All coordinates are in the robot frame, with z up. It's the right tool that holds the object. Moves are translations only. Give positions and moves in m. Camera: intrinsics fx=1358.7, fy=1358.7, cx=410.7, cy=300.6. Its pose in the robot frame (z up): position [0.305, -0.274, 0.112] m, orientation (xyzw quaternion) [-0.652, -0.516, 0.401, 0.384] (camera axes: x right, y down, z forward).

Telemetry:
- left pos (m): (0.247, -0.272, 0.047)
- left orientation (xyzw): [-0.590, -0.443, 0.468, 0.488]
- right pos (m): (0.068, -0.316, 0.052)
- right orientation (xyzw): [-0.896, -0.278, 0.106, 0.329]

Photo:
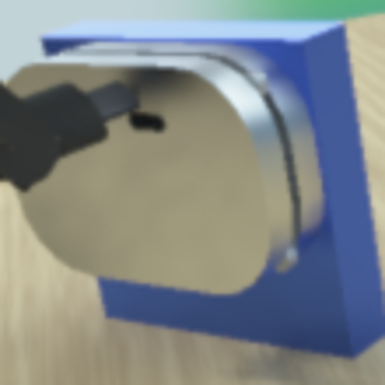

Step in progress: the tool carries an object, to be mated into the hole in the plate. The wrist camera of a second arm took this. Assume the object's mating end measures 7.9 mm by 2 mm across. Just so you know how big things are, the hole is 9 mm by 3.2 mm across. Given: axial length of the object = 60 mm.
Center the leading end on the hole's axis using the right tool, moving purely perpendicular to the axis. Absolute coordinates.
(0.069, -0.315, 0.046)
